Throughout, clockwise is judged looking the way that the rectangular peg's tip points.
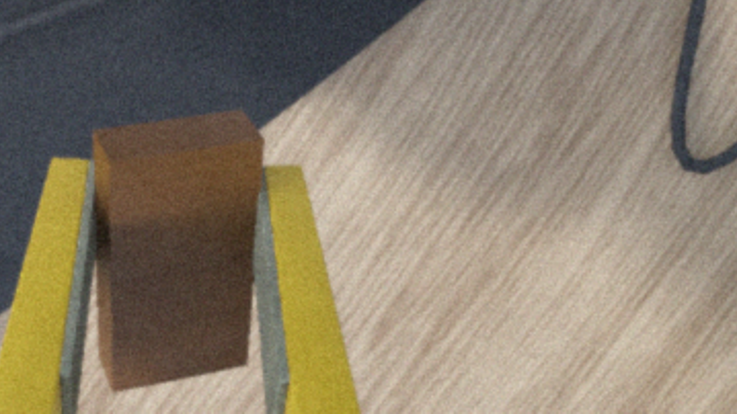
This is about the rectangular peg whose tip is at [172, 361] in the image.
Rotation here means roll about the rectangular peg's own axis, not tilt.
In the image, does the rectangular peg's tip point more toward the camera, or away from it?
Away
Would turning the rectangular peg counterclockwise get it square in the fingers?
No
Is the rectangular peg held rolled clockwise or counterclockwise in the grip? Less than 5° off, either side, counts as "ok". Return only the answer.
Counterclockwise
